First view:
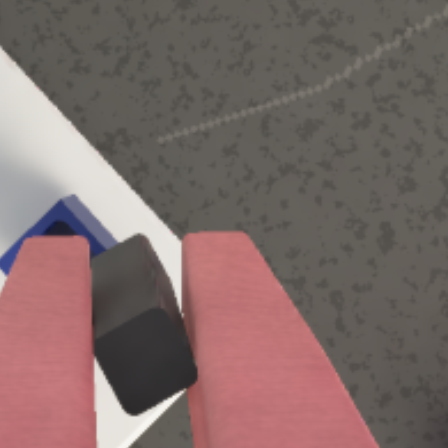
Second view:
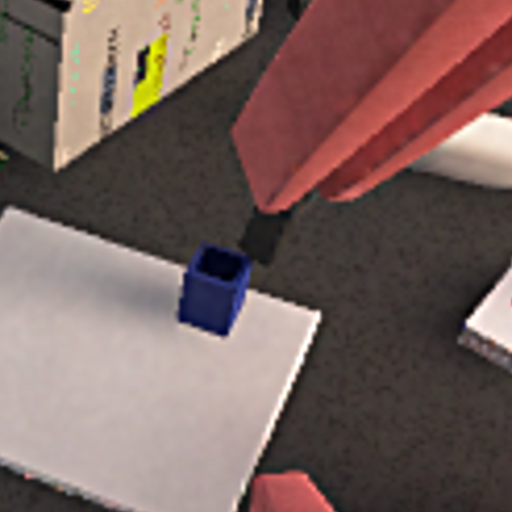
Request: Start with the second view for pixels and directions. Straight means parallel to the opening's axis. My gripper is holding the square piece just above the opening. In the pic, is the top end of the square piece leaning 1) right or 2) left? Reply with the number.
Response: 1

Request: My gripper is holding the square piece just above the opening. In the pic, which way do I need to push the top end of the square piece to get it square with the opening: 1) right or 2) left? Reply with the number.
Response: 2

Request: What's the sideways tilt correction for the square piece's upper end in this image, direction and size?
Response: Left, 9°

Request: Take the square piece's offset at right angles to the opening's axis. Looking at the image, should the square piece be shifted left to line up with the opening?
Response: Yes

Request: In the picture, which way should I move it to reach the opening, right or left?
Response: left

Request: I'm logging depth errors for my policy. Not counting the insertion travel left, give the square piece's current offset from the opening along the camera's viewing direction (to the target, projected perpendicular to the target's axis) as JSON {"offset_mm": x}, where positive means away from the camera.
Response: {"offset_mm": 4.2}

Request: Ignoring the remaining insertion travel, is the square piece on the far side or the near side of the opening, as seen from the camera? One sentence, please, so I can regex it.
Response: It is on the far side.

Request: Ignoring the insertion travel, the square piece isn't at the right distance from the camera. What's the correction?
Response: Bring it closer to the camera.

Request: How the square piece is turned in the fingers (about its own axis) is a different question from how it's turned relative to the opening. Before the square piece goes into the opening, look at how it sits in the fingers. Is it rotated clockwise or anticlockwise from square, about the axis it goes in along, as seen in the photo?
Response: It's rotated anticlockwise from square.

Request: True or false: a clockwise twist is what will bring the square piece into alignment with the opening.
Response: False
